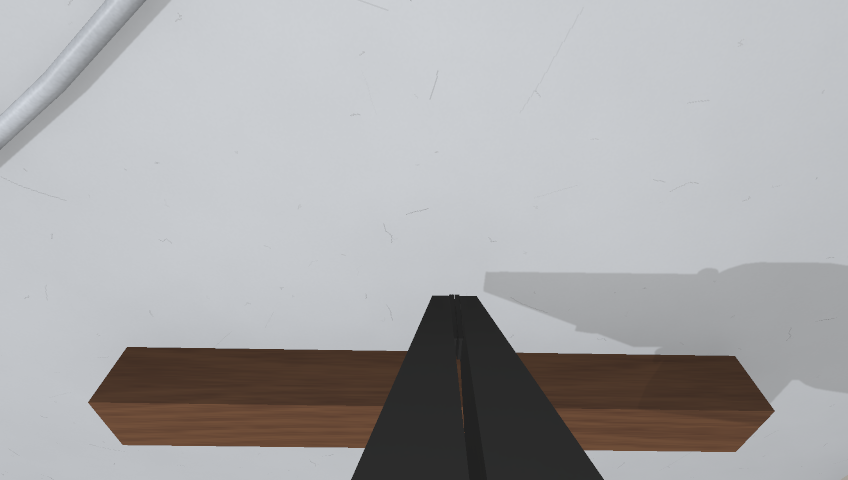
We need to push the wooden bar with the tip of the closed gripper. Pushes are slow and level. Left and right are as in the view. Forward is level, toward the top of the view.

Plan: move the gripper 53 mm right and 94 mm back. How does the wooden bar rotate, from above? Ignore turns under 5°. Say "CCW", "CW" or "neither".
CW

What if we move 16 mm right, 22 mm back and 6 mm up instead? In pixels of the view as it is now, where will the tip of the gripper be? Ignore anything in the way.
(502, 367)

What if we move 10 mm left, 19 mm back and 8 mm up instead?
(421, 364)

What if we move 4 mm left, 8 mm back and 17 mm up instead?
(442, 369)

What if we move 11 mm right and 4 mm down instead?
(489, 295)
